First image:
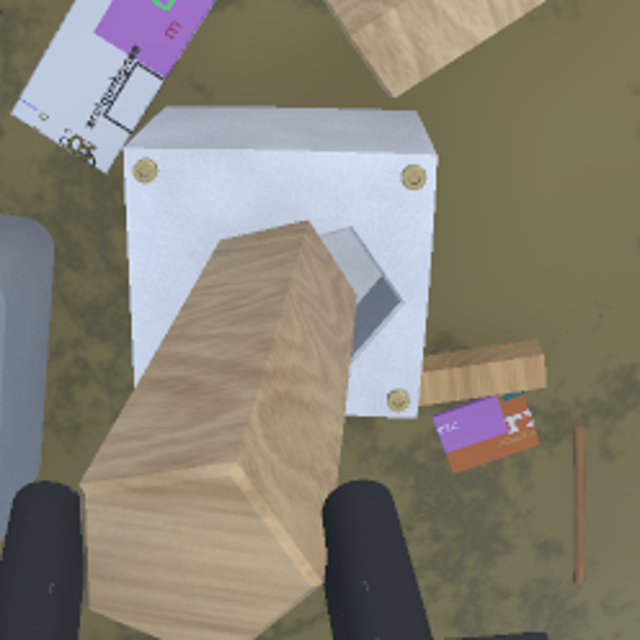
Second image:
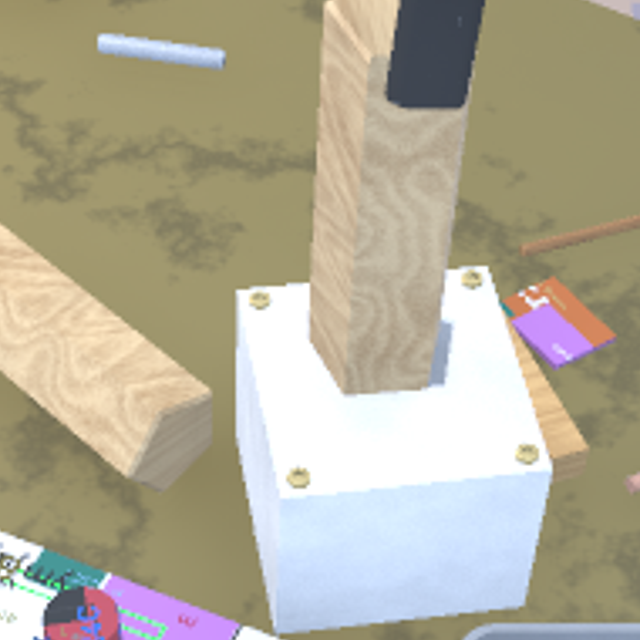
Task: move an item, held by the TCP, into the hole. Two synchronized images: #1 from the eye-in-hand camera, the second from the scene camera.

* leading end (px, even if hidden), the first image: (280, 286)
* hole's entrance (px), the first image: (323, 300)
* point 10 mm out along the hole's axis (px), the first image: (322, 315)
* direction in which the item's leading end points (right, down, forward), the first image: [0.25, -0.36, 0.90]
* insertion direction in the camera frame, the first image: [0.21, -0.38, 0.90]
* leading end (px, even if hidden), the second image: (376, 352)
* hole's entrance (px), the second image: (390, 344)
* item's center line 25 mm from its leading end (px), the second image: (382, 286)
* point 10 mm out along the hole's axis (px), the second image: (393, 318)
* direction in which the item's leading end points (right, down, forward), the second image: [0.00, 0.57, 0.82]
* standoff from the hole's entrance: 8.5 mm
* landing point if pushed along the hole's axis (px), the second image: (374, 374)
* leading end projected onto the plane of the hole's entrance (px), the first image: (282, 274)
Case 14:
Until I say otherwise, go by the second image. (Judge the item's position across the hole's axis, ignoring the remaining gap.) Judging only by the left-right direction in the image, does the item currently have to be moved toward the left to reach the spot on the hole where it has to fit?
No
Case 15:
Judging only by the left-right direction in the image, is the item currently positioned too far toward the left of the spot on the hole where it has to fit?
Yes
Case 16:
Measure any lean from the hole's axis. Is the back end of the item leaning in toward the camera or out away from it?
toward
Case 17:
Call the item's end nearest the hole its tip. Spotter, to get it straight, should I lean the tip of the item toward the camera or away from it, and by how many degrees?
Toward the camera, 3°
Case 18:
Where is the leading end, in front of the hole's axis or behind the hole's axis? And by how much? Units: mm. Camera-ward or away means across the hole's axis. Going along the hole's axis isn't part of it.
in front, 11.7 mm
